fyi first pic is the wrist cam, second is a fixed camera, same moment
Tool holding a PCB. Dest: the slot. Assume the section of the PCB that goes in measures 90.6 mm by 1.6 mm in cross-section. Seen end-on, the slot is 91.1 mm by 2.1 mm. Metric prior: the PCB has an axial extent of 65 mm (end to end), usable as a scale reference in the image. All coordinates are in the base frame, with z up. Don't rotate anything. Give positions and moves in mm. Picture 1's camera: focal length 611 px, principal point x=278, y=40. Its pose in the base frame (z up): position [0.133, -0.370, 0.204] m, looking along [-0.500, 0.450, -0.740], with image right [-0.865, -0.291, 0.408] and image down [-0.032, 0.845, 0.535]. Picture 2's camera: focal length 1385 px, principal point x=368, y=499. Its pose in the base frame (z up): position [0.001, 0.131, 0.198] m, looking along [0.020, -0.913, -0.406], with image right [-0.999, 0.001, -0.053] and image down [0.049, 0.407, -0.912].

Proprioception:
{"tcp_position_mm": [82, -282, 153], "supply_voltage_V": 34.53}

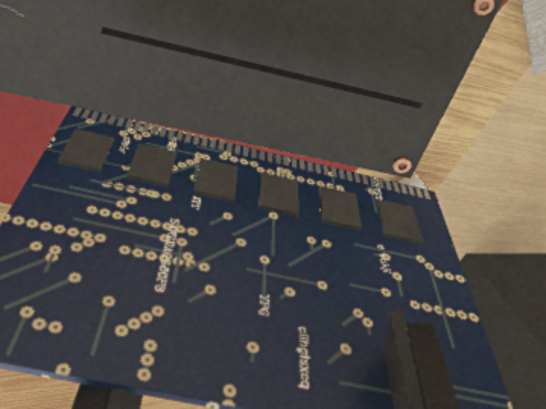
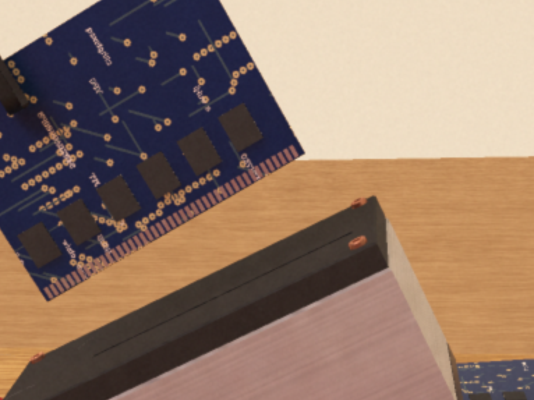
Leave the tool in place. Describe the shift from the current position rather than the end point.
[0, 0, 0]
